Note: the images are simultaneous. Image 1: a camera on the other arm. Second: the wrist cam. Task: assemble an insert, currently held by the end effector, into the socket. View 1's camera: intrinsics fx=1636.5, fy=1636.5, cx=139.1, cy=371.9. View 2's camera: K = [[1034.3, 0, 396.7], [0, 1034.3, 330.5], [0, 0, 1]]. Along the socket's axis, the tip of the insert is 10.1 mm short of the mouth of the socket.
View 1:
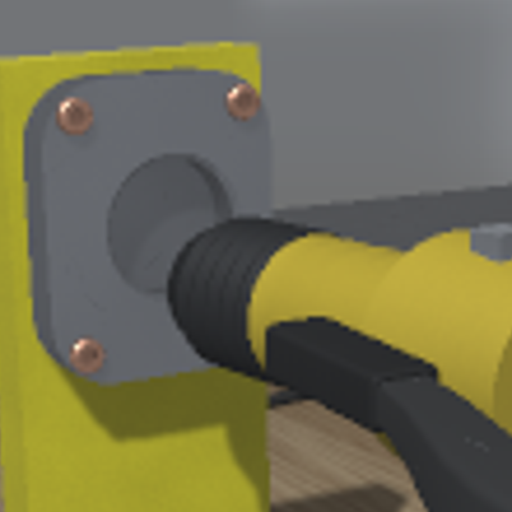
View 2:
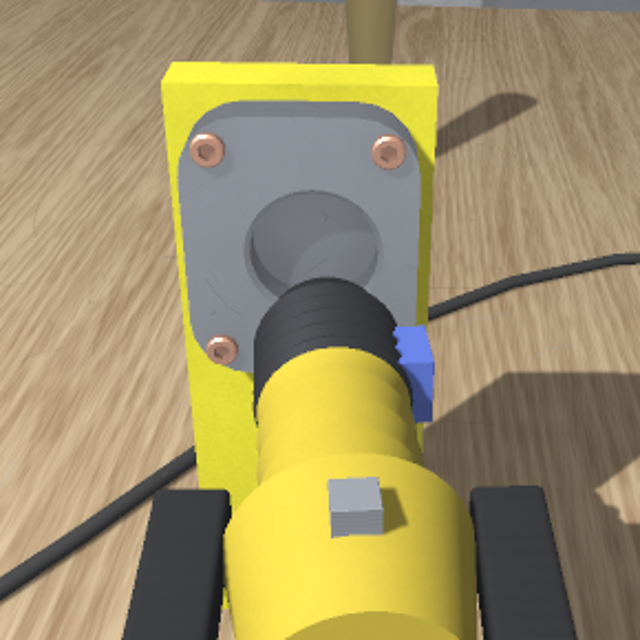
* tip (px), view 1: [217, 286]
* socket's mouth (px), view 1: [175, 227]
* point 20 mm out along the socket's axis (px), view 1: [233, 244]
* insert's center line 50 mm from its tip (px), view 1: [418, 341]
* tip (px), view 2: [325, 325]
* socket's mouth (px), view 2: [313, 255]
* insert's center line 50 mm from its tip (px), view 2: [345, 519]
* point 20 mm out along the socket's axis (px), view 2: [308, 311]
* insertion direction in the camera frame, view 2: [-0.03, -0.51, 0.86]
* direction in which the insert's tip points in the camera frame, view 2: [-0.11, -0.50, 0.86]
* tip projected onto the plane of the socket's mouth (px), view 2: [327, 297]
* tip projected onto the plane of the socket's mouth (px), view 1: [189, 276]
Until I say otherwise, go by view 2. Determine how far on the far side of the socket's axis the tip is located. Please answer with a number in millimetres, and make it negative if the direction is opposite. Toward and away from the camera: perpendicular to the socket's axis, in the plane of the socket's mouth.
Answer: +8
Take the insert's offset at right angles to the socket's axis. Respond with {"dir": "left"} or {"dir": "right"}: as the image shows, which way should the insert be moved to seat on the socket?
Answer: {"dir": "left"}
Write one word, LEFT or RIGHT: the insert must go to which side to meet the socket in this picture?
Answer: LEFT
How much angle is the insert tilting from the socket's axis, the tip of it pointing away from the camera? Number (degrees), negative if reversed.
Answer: +1
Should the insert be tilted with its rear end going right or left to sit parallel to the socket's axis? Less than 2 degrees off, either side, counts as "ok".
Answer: left
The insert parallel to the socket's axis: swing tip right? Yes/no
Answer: yes
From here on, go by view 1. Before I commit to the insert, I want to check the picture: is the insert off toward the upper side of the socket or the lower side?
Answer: It's off toward the lower side in the picture.
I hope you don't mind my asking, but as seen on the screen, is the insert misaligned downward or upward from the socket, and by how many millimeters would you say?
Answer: Downward, 7 mm
